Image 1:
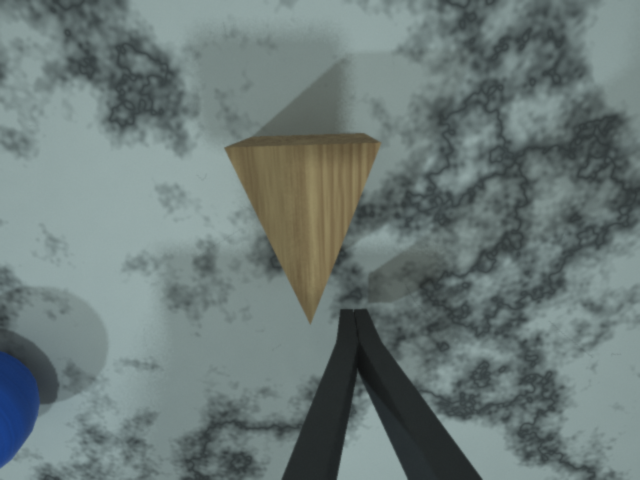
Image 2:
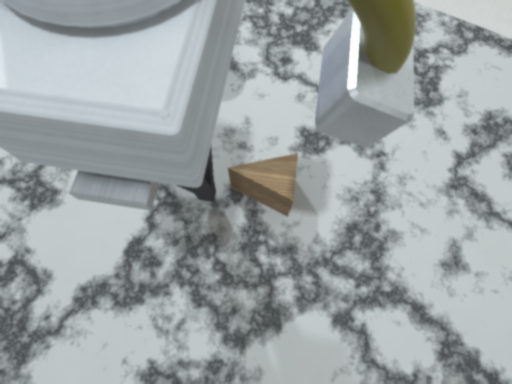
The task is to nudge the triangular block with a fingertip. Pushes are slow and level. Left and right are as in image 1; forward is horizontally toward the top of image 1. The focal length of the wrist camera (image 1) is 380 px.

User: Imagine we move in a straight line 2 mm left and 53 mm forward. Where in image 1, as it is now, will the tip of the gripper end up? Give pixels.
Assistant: (351, 161)

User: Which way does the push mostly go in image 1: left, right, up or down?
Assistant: up

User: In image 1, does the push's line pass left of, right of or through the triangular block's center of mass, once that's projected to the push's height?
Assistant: Right of it

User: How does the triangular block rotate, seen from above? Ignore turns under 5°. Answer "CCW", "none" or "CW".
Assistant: CCW

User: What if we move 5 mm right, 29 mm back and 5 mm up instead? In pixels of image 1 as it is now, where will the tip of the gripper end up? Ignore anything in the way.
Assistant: (365, 406)

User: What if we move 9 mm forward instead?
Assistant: (354, 299)
